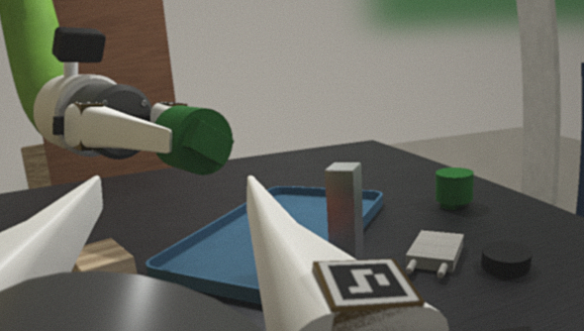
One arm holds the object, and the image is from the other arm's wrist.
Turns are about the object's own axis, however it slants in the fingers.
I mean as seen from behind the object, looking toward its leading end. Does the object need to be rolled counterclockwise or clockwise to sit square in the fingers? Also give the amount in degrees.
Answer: Clockwise, 26 degrees
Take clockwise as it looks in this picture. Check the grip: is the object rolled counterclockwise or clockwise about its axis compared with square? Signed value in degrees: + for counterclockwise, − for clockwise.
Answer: -26
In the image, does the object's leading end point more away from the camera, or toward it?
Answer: Toward
